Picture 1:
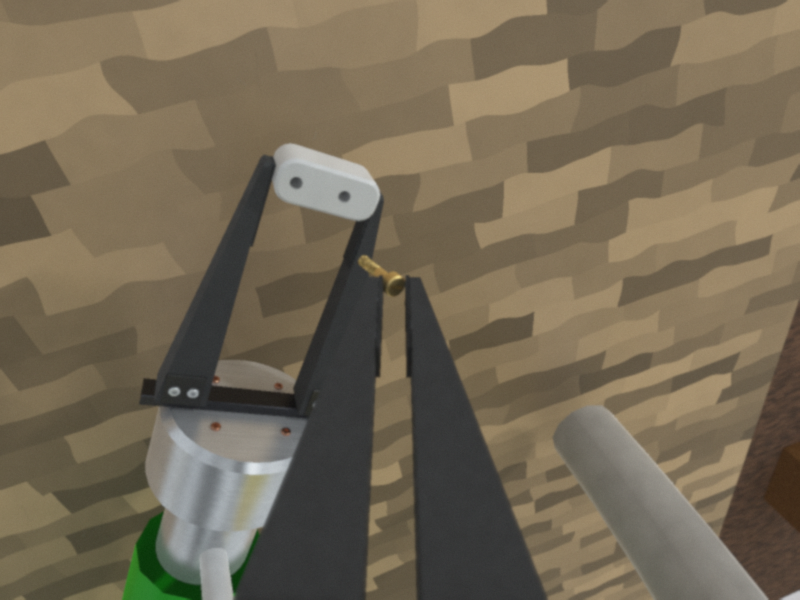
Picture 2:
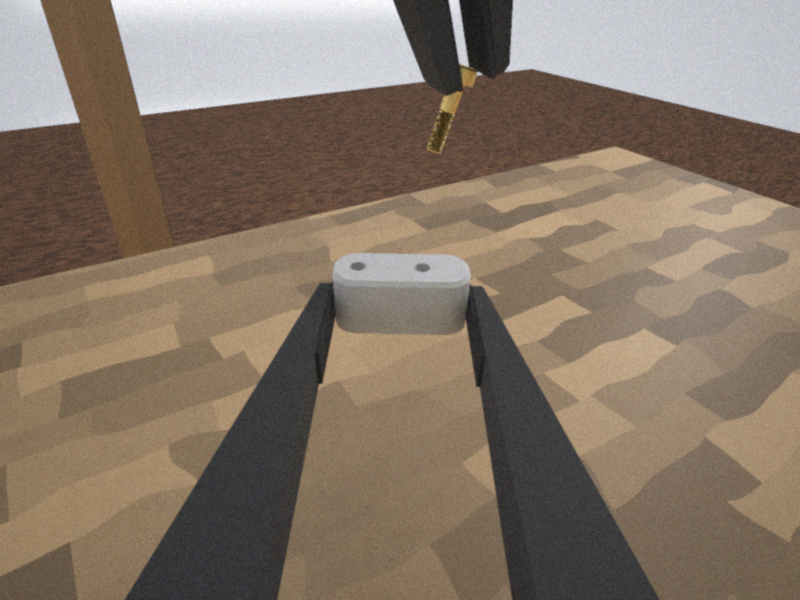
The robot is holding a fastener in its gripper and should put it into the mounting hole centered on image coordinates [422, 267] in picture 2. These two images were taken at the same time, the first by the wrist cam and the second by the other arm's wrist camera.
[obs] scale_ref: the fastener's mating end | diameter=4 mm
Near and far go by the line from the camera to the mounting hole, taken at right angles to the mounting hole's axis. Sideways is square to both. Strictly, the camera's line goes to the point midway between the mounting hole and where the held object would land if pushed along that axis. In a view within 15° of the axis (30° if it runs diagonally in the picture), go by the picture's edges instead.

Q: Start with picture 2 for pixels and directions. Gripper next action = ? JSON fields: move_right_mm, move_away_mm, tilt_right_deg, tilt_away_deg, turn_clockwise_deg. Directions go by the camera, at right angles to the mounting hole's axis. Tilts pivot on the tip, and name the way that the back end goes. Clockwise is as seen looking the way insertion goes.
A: {"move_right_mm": -1.5, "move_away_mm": 7.1, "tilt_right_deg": -16, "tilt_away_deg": -9, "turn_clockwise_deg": 0}
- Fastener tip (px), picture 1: [362, 260]
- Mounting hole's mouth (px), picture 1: [344, 196]
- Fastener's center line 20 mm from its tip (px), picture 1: [394, 285]
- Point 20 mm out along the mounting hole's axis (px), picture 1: [354, 217]
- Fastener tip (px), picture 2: [433, 150]
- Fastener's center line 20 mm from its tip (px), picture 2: [461, 69]
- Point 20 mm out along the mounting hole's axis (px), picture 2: [425, 209]
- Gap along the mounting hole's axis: 40 mm
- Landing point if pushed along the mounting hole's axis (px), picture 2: [426, 280]
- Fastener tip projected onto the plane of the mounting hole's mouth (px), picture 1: [341, 213]
